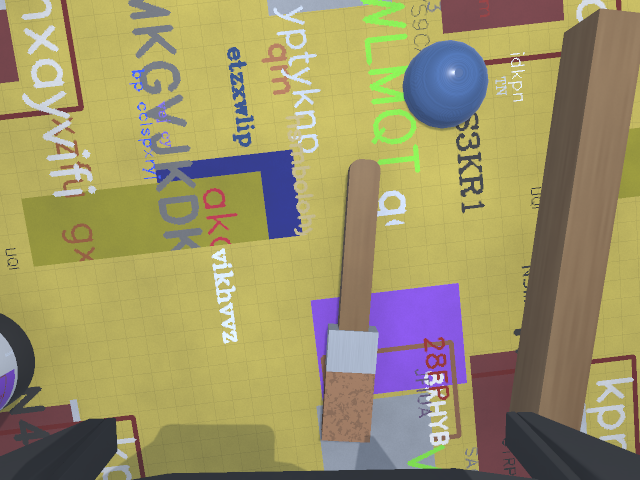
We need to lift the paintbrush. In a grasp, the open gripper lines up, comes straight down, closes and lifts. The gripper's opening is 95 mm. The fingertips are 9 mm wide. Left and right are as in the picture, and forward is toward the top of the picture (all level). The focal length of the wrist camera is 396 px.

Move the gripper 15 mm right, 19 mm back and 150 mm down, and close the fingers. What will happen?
It's held firmly, and lifts cleanly.
